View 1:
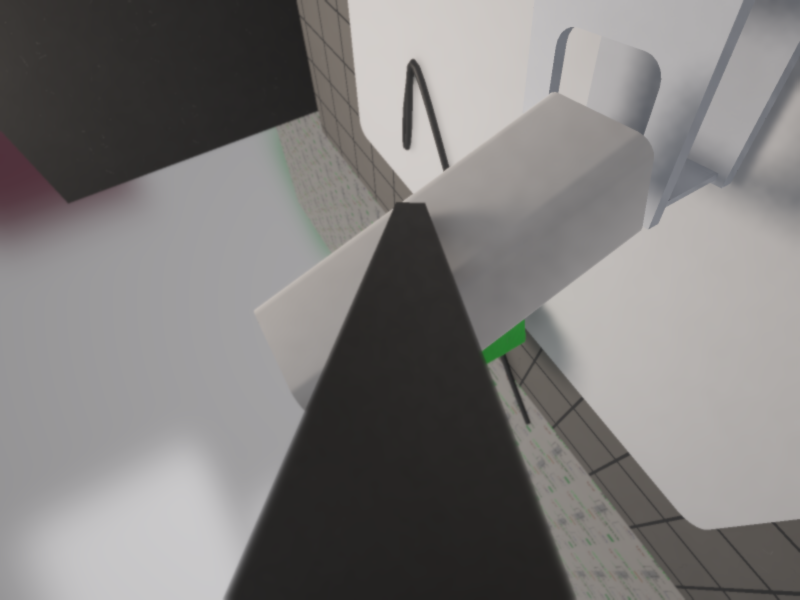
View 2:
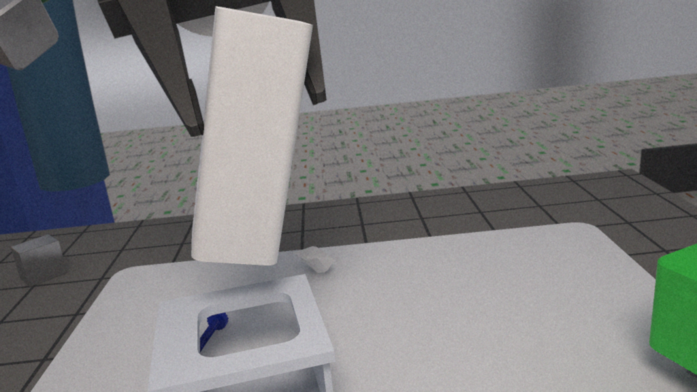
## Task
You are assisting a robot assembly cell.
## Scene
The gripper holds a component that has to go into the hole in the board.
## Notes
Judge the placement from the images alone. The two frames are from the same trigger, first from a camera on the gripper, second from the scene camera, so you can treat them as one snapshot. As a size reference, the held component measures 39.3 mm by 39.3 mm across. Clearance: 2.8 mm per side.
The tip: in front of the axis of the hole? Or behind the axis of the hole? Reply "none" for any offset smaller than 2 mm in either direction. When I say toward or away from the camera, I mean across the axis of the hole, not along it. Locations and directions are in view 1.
In front
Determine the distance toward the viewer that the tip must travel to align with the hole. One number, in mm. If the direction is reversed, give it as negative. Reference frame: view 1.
-20.1
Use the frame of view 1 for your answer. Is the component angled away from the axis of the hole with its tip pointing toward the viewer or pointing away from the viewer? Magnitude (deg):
11° toward
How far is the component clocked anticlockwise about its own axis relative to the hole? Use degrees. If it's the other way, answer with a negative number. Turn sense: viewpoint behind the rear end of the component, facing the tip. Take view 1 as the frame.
0
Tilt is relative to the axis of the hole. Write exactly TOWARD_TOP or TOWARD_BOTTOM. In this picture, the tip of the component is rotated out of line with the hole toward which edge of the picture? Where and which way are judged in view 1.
TOWARD_TOP
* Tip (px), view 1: (594, 164)
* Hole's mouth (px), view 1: (593, 106)
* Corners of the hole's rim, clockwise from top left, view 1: (559, 21), (669, 59), (626, 187), (542, 138)
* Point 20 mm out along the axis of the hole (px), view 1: (550, 125)
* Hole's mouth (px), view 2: (247, 322)
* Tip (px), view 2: (233, 246)
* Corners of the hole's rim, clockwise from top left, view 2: (197, 307), (288, 290), (303, 338), (197, 360)
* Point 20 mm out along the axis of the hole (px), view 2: (240, 283)
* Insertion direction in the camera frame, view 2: [0.09, 0.93, 0.35]
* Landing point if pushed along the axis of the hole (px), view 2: (241, 294)
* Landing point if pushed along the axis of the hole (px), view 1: (656, 134)
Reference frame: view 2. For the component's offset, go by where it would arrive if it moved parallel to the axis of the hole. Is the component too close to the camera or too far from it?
Too far
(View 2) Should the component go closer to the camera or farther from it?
Closer
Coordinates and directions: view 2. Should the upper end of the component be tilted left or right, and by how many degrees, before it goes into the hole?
Left, 15 degrees
